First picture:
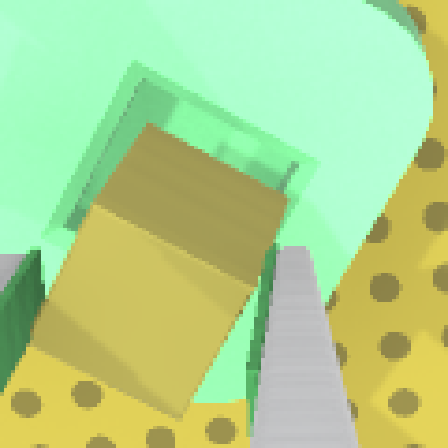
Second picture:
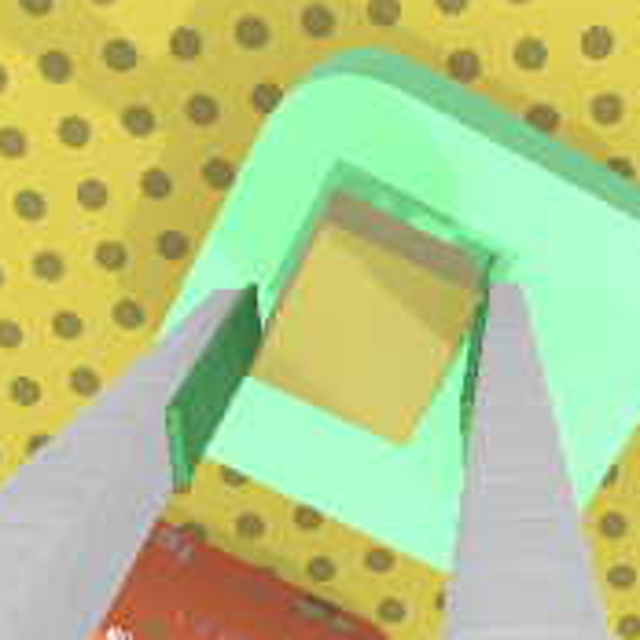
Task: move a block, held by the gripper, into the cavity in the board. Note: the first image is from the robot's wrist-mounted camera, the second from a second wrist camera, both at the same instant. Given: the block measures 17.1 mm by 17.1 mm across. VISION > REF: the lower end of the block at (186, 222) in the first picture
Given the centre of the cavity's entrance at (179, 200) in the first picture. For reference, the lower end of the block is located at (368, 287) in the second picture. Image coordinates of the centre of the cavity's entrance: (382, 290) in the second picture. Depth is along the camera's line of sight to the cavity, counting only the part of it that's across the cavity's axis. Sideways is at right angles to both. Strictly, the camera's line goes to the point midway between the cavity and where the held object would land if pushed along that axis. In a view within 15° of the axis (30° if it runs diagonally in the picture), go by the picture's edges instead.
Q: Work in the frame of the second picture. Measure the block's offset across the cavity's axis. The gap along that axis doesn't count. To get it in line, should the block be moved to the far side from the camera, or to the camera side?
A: To the far side from the camera, 1.0 mm.
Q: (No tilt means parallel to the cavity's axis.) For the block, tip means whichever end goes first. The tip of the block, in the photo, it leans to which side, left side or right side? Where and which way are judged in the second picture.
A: left
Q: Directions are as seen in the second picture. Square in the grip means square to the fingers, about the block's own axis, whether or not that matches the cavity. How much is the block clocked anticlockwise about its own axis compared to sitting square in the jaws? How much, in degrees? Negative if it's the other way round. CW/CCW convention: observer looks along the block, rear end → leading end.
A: -29
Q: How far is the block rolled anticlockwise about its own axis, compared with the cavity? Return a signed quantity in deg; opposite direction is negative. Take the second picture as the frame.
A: +1
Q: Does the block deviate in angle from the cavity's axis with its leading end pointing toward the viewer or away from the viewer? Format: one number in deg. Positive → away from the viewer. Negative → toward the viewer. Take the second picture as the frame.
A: +8
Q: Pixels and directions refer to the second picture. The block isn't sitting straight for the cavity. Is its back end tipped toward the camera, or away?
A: Toward
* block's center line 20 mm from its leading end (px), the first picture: (143, 304)
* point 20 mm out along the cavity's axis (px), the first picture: (157, 258)
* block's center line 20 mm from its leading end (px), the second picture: (366, 330)
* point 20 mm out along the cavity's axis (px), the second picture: (360, 353)
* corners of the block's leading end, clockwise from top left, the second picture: (333, 185), (471, 254), (403, 385), (265, 320)
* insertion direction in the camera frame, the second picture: [0.01, -0.35, 0.94]
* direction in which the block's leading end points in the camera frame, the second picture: [-0.11, -0.24, 0.96]
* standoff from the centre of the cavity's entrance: 3.3 mm
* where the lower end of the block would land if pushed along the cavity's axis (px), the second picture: (372, 278)
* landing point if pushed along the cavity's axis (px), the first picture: (189, 213)
